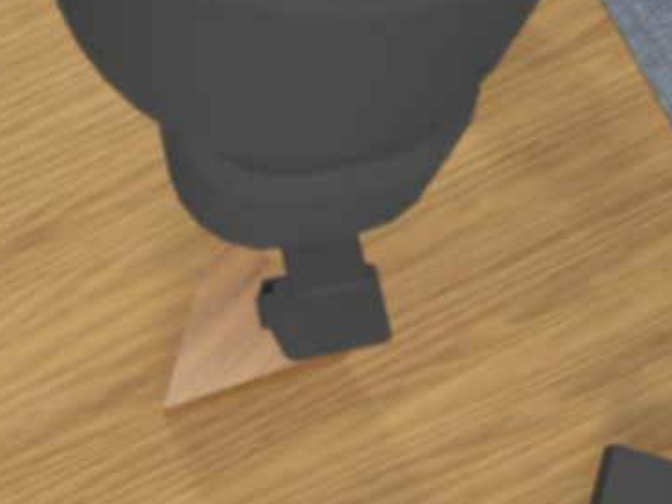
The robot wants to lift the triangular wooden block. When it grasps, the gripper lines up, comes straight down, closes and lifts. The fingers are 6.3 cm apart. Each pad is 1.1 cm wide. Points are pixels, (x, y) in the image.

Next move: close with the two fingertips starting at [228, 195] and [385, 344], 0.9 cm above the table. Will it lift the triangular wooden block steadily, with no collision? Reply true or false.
false
